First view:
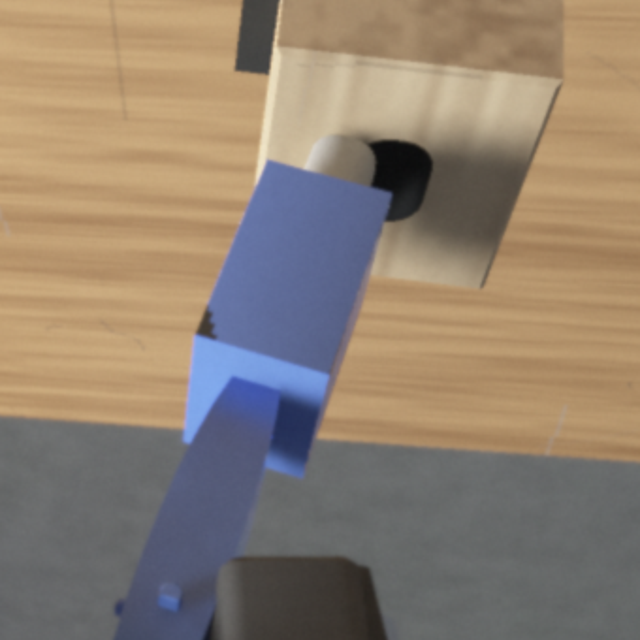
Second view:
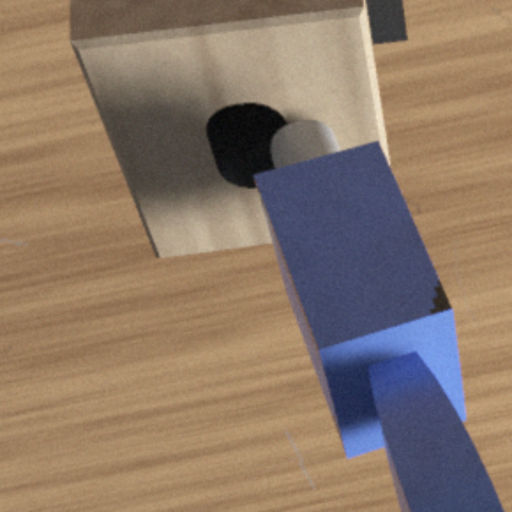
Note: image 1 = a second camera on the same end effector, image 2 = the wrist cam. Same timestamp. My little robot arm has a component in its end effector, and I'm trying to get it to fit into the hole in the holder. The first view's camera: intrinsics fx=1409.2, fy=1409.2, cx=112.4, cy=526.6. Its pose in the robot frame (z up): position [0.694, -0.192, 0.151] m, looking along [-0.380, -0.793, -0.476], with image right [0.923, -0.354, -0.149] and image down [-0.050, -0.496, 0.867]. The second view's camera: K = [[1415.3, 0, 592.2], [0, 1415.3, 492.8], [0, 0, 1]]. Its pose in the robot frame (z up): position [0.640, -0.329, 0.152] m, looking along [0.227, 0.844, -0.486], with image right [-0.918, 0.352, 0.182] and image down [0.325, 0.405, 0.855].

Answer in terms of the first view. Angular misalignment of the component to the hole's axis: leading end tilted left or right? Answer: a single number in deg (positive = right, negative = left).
11
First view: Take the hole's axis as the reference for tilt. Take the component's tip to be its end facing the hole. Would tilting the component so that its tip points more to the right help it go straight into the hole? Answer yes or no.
no
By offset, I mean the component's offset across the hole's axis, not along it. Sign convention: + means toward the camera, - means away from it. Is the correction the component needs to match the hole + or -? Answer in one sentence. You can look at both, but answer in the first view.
The correction is -.
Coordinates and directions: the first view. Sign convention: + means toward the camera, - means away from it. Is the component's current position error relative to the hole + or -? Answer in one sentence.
The error is +.
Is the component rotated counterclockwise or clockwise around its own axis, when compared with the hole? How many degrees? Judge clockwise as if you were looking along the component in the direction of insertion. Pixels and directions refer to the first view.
0 degrees
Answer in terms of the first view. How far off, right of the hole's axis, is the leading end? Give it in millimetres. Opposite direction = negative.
-3.3
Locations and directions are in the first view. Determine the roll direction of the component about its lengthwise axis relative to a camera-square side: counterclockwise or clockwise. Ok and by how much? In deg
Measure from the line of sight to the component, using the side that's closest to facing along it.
counterclockwise, 6 degrees
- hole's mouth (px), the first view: (388, 182)
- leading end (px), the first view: (340, 171)
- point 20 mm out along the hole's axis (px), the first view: (370, 420)
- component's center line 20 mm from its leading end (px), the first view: (255, 400)
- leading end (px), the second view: (305, 157)
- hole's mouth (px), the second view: (251, 147)
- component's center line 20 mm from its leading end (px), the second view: (393, 377)
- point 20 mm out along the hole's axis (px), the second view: (273, 385)
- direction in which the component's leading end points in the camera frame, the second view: [-0.37, -0.80, 0.47]
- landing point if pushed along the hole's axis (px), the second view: (304, 151)
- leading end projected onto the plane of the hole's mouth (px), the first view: (341, 165)
